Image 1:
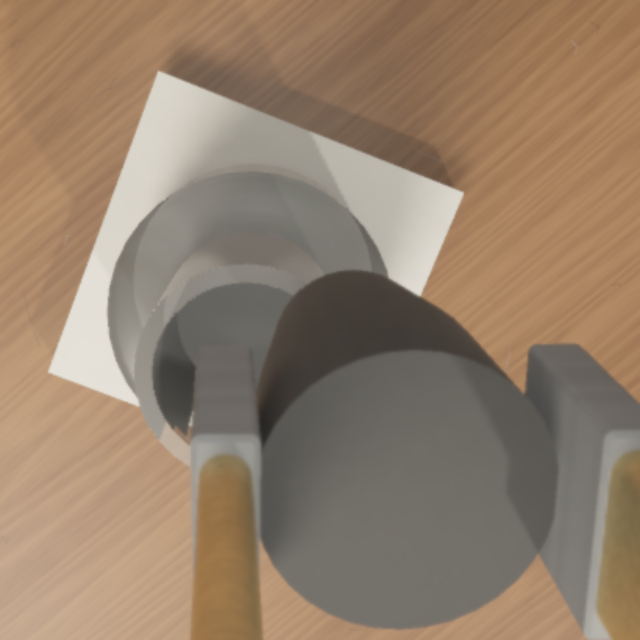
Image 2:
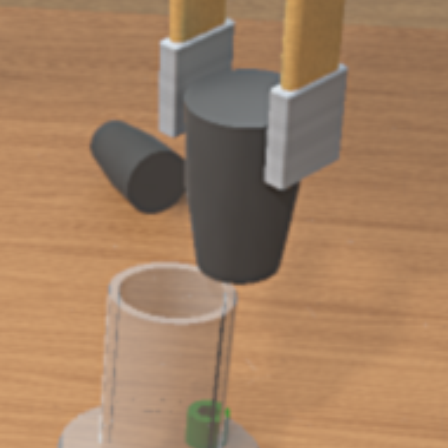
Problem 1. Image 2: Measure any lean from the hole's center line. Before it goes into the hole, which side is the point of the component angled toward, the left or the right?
It's angled toward the right.
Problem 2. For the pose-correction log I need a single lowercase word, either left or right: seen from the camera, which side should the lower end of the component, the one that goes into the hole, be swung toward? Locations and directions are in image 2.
left
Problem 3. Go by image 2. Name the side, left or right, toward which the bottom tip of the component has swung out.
right
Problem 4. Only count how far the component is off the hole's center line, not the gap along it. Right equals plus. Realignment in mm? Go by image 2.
-16 mm
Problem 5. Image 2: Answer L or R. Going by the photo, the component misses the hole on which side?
R
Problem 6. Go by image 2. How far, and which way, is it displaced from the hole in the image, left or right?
16 mm right
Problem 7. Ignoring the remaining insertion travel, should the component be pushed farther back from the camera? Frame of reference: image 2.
Yes.
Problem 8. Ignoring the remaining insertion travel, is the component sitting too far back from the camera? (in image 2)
No.
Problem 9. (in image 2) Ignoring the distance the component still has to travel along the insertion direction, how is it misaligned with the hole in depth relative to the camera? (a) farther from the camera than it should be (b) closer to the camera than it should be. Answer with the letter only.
b
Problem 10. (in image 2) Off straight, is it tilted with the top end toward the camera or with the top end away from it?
Top toward
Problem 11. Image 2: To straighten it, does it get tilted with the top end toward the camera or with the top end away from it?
Top away
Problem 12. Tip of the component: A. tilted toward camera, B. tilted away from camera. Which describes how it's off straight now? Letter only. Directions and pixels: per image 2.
B
